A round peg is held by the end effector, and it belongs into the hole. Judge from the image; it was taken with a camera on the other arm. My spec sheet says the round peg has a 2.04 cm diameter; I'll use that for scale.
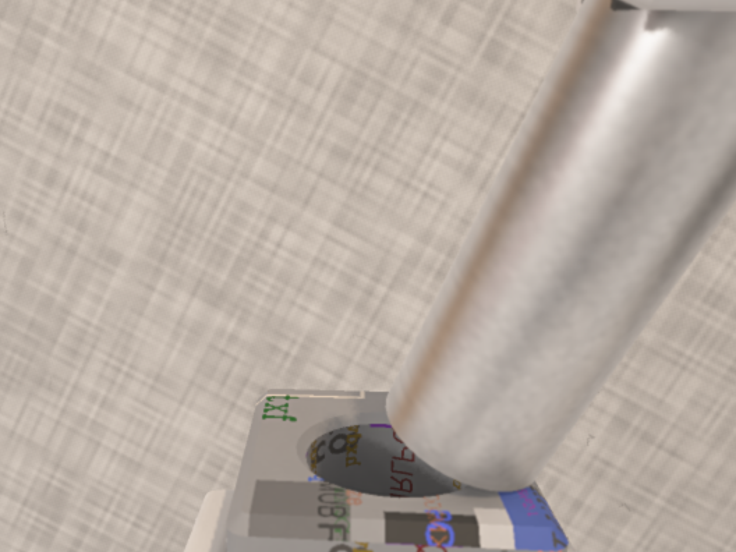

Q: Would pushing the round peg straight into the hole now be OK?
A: No. Tilt the round peg's back end 20° left and 11° farther from the camera, pivoting on its tip. Move the round peg 8.9 mm left and 1.2 mm farther from the camera. Then slide it straight in.
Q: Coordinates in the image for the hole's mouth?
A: x=389, y=449
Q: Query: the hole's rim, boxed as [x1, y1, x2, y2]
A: [306, 415, 476, 492]
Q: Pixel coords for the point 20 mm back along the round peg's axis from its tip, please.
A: x=542, y=296
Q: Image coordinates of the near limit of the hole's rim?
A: x=382, y=490
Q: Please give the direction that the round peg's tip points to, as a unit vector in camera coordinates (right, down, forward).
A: [-0.27, 0.78, 0.56]
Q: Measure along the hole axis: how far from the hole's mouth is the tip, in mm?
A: 4.4 mm
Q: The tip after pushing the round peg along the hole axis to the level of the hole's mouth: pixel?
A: x=459, y=461
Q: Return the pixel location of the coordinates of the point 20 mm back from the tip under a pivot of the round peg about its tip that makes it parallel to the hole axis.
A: x=478, y=272
